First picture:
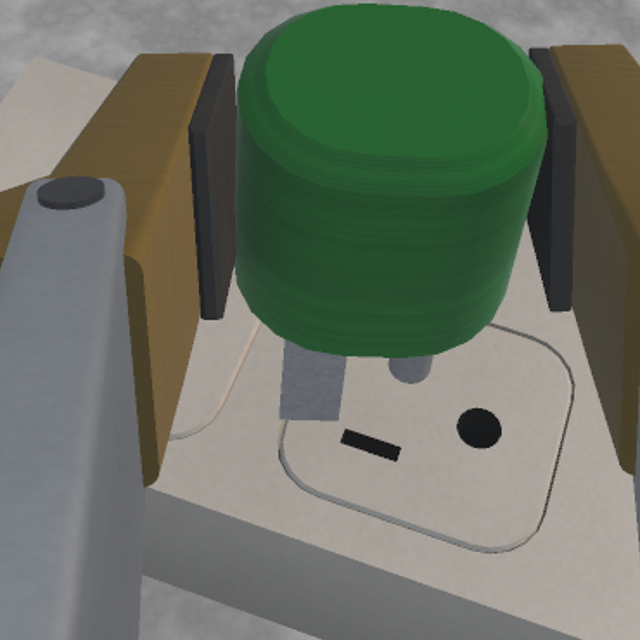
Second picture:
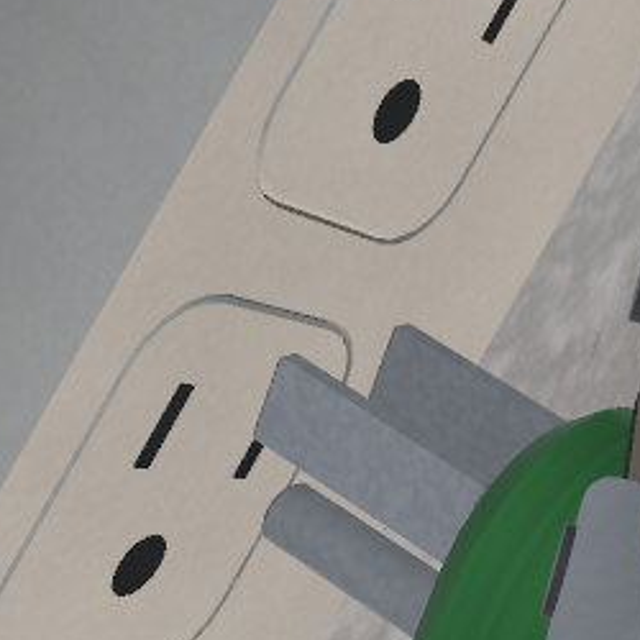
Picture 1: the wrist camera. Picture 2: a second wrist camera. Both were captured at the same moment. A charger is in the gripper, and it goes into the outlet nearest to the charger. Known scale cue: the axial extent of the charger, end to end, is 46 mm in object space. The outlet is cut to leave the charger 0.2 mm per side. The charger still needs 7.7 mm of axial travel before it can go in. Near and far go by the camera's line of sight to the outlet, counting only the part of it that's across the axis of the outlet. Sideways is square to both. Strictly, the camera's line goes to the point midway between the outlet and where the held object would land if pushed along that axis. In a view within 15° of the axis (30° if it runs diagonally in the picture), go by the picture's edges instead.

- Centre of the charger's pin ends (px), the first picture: (356, 365)
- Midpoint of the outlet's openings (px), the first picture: (430, 411)
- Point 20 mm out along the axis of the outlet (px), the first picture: (452, 313)
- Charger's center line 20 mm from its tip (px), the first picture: (372, 258)
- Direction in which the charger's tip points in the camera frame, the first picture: [-0.10, 0.70, 0.71]
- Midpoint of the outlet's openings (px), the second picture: (179, 494)
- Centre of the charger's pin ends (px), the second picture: (307, 438)
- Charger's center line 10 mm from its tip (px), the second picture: (417, 510)
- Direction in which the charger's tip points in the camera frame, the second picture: [-0.83, -0.48, 0.29]
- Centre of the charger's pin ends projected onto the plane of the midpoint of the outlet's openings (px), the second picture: (225, 384)
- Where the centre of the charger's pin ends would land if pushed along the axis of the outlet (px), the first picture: (351, 401)
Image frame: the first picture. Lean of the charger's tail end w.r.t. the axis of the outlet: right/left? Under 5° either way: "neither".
neither
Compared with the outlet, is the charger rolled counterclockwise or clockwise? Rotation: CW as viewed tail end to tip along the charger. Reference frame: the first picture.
Counterclockwise
